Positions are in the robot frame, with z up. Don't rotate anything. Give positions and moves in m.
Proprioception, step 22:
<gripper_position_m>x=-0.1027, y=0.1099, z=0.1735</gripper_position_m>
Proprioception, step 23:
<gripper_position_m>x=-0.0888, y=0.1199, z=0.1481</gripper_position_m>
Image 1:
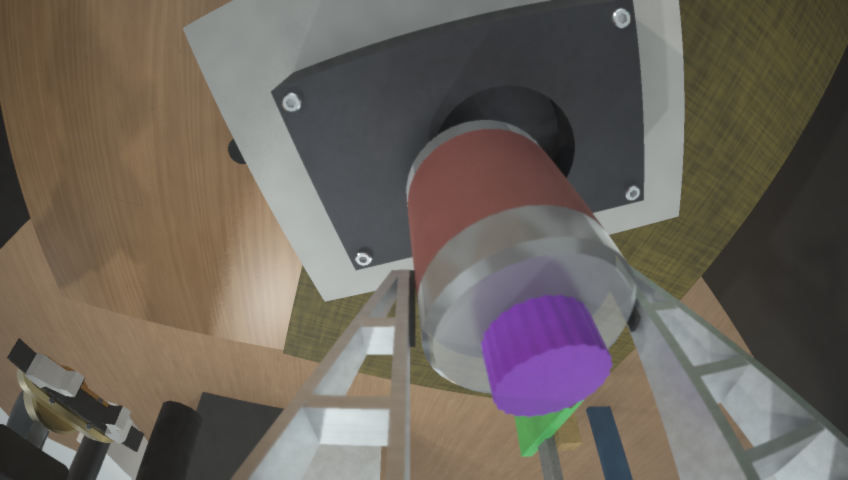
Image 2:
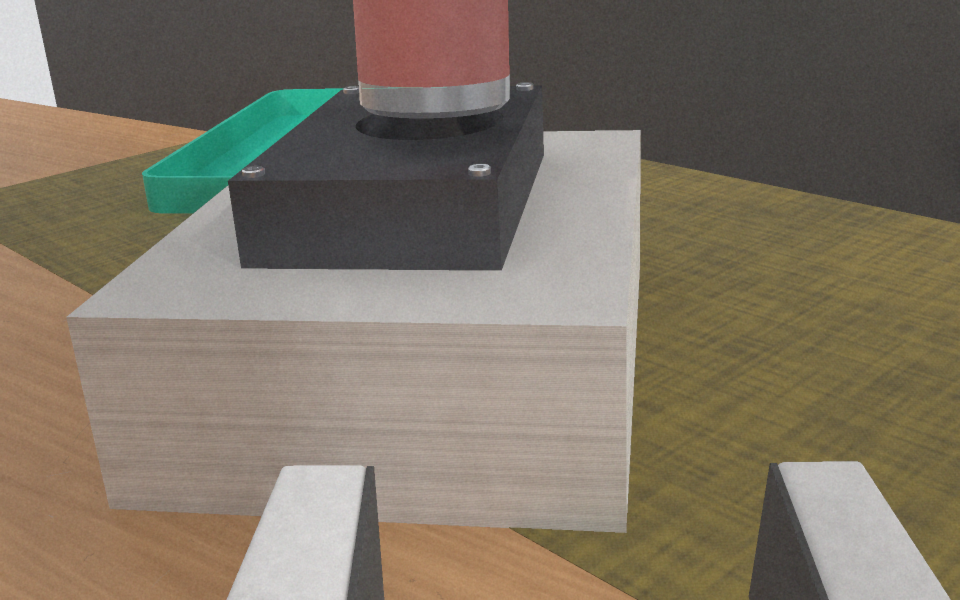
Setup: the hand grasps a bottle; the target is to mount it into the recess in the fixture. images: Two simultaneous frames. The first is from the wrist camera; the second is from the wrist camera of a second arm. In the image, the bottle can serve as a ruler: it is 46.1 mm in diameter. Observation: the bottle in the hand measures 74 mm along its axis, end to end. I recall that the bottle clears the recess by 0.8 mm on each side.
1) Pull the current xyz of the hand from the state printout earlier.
x=-0.0888, y=0.1199, z=0.1481
